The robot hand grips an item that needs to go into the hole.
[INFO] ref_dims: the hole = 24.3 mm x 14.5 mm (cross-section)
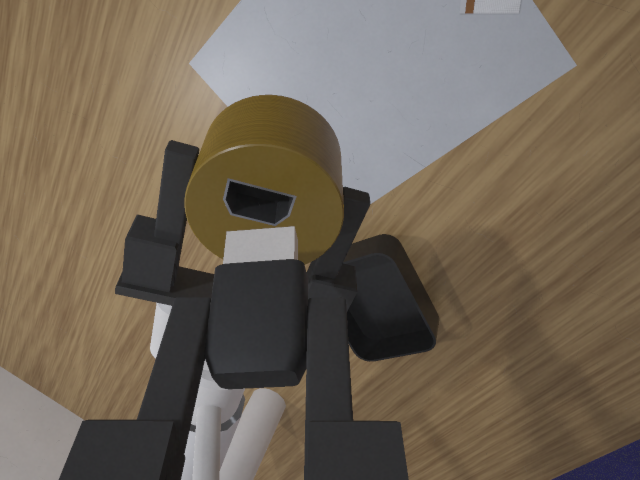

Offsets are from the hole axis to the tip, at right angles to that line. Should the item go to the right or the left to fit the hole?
It should go to the left.
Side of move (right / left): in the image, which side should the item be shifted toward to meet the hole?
Left
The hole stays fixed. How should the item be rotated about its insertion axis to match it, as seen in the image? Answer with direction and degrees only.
clockwise 24 degrees
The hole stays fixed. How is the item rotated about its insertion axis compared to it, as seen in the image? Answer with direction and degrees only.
counterclockwise 24 degrees
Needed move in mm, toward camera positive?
2.6 mm
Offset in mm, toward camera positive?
-2.6 mm
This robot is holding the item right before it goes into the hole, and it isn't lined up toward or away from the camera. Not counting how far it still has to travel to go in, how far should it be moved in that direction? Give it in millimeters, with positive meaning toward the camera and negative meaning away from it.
+2.6 mm
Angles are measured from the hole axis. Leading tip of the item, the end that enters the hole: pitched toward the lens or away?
Toward the lens
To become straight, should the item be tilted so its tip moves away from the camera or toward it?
It should be tilted so its tip moves away from the camera.
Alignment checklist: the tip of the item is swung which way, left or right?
left
